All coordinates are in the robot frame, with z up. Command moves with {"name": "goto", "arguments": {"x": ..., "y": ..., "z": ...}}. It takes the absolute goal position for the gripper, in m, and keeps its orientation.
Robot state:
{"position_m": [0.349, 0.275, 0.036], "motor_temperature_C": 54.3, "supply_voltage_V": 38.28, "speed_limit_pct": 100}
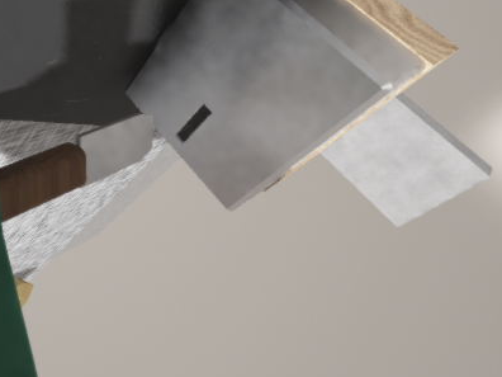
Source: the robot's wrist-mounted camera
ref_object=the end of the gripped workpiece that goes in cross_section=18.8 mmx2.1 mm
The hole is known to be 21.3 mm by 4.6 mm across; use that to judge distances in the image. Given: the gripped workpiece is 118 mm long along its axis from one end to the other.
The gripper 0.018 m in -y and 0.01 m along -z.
{"name": "goto", "arguments": {"x": 0.349, "y": 0.257, "z": 0.026}}
